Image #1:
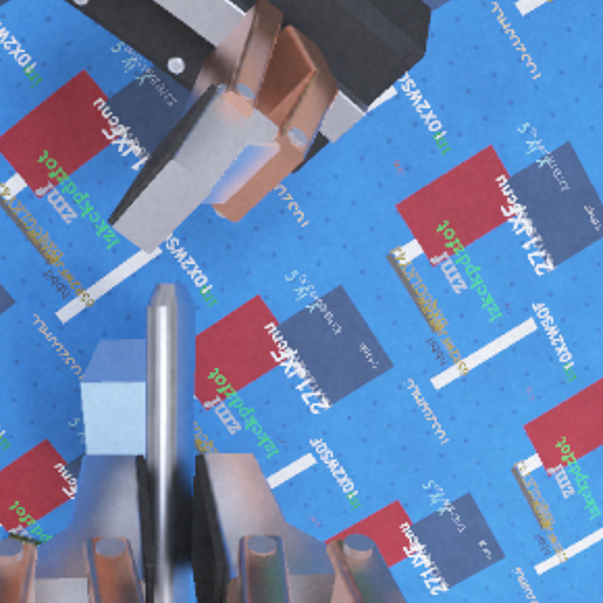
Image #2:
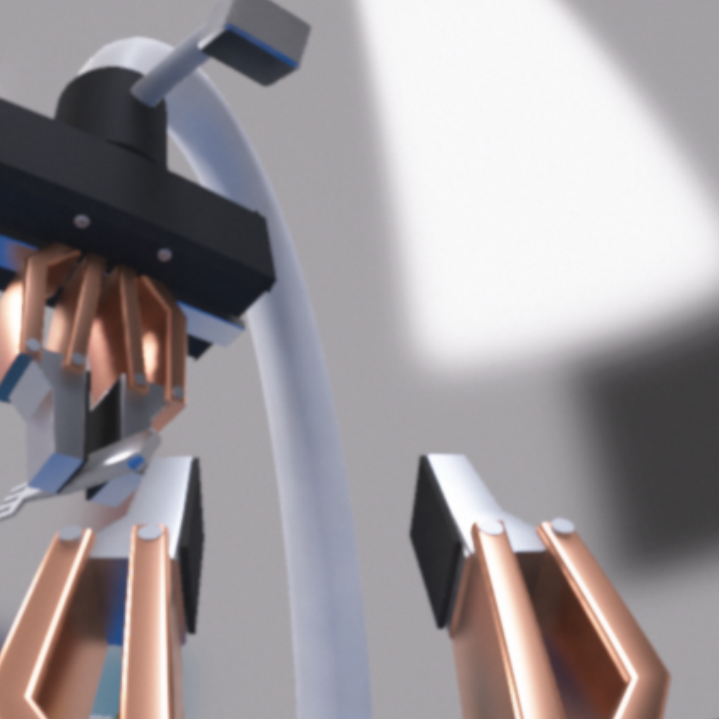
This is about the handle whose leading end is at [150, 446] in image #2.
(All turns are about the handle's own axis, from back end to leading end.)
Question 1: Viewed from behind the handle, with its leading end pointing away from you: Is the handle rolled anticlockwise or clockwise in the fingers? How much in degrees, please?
28° anticlockwise
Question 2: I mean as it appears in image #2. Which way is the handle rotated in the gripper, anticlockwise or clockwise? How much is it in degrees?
28° clockwise
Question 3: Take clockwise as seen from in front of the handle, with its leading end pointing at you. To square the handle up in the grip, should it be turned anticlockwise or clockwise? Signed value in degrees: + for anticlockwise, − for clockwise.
28
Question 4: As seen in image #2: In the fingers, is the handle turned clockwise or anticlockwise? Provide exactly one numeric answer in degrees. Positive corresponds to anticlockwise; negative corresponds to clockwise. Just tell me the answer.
-28
